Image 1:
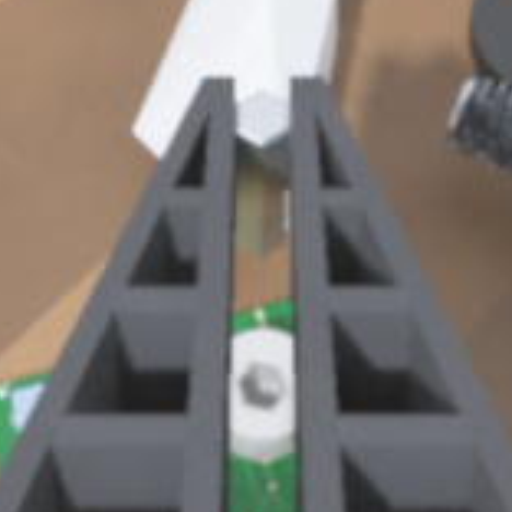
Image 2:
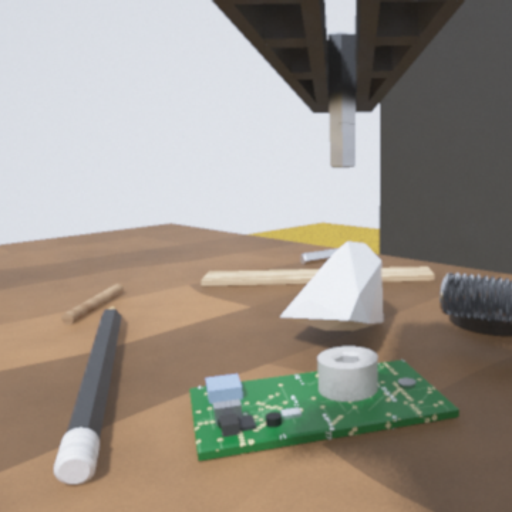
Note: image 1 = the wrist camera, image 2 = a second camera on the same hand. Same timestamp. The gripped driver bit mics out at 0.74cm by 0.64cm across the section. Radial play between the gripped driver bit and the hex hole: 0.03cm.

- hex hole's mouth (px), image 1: (263,382)
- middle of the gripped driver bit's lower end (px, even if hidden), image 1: (260,233)
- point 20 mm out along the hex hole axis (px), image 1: (263,330)
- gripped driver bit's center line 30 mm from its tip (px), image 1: (263,117)
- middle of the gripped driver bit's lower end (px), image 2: (342,167)
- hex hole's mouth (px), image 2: (347,357)
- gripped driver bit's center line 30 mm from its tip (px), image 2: (341,35)
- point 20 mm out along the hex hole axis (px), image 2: (346,290)
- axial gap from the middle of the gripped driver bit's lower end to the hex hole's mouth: 53 mm
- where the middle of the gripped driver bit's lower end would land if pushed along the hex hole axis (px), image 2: (346,358)
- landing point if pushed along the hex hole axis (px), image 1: (260,388)
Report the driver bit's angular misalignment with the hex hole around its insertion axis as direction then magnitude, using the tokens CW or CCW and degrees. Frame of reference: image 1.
CW 17
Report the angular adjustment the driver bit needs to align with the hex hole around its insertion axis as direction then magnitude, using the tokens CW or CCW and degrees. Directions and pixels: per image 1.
CCW 17
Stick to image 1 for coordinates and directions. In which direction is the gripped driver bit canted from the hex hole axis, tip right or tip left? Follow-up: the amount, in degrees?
0 deg
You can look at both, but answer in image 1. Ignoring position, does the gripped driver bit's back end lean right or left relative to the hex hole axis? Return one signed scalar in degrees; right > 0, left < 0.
0
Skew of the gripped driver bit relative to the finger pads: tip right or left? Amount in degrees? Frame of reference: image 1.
left, 1 deg
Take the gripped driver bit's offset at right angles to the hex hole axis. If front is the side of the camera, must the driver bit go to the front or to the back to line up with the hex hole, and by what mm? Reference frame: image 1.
To the back, 1 mm.
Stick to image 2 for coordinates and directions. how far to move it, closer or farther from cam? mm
farther, 1 mm
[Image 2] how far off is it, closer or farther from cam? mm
closer, 1 mm
